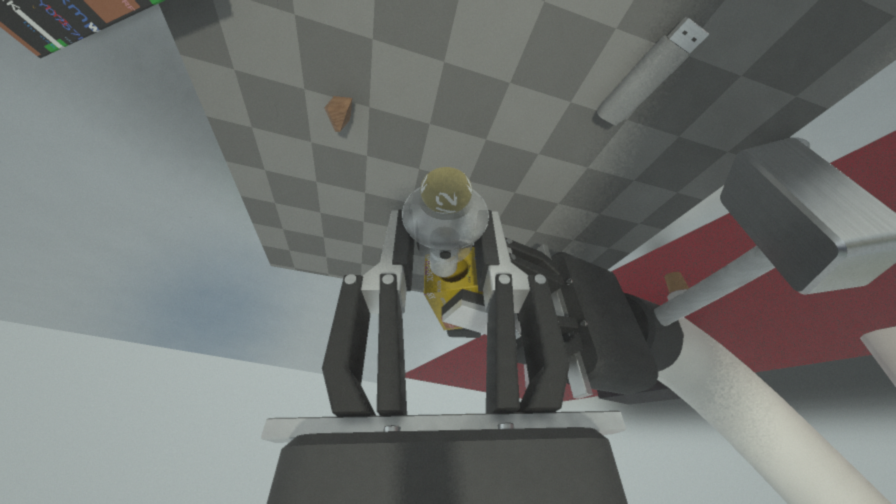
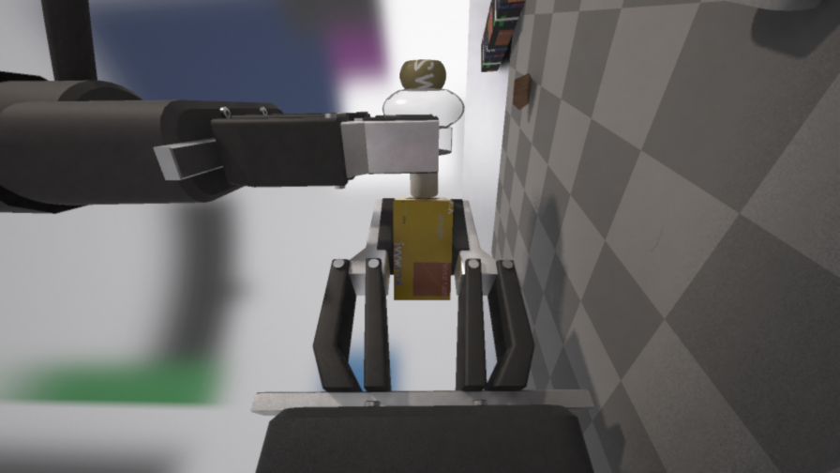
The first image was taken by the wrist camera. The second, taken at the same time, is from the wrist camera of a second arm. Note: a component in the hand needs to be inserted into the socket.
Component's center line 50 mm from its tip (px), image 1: (445, 205)
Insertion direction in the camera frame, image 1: [0.21, 0.63, 0.75]

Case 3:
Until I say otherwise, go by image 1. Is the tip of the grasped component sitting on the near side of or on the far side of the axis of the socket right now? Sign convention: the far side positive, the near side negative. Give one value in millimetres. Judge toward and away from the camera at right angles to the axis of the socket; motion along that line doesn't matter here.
2.7
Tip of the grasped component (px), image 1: (443, 266)

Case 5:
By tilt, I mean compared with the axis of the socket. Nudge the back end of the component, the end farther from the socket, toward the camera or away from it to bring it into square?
Away from it

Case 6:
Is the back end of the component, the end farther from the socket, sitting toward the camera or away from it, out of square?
Toward the camera
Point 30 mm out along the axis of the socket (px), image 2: (422, 141)
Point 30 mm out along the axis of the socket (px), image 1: (441, 235)
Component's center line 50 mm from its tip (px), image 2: (423, 97)
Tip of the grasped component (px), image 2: (424, 194)
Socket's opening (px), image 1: (453, 268)
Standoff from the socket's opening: 2.0 mm

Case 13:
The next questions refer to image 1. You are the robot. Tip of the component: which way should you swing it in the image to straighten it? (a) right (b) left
a
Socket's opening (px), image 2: (422, 198)
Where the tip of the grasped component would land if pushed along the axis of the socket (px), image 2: (424, 198)
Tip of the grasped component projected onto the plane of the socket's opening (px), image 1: (444, 268)

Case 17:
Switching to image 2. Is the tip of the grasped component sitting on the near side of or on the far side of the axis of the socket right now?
Far side

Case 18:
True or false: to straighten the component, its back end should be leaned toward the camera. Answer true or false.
false

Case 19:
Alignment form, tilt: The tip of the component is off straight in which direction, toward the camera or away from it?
The tip is off straight by 14° away from the camera.
